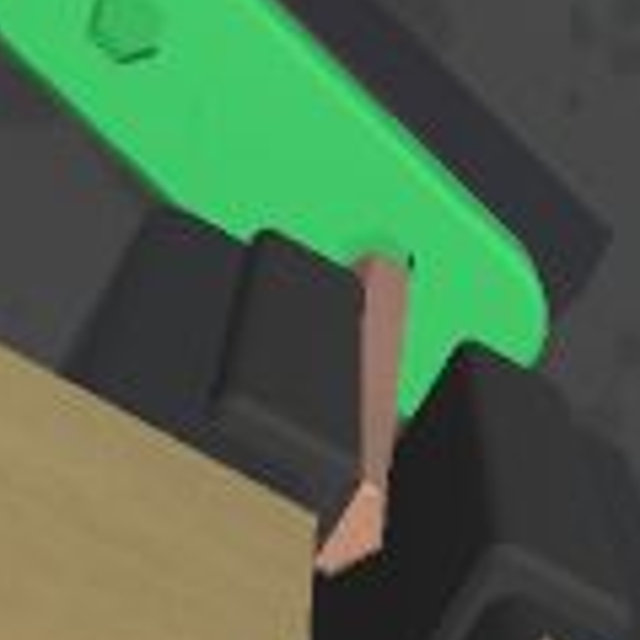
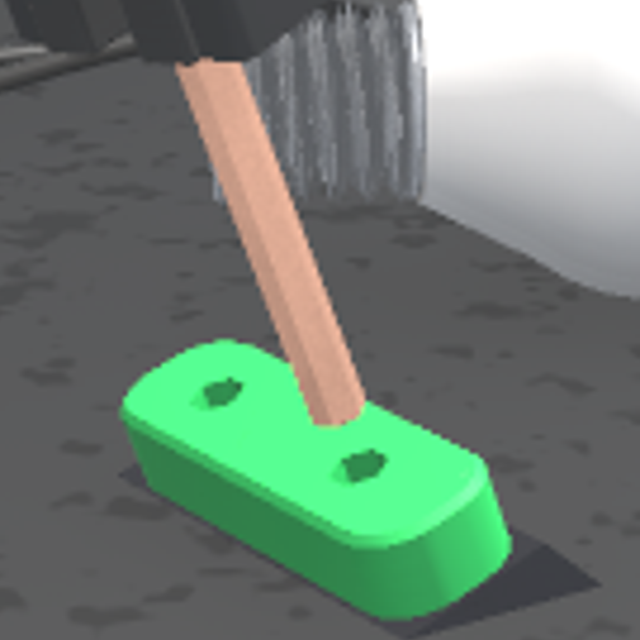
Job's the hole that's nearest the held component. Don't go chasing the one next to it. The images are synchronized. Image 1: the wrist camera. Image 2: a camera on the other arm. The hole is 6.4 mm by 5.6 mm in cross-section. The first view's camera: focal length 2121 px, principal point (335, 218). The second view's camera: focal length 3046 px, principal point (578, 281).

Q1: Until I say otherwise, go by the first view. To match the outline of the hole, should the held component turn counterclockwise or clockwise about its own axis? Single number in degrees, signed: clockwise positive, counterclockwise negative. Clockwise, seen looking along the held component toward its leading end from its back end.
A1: 15
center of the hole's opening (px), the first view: (375, 268)
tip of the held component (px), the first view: (375, 286)
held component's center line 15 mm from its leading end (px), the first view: (366, 328)
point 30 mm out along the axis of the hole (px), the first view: (372, 372)
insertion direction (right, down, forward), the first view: [0.03, -0.20, 0.98]
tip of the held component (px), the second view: (340, 415)
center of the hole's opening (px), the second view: (358, 467)
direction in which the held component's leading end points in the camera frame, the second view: [0.29, 0.86, 0.43]
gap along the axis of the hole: 6.2 mm
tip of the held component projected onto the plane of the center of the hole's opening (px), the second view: (359, 467)
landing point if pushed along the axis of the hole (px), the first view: (375, 267)
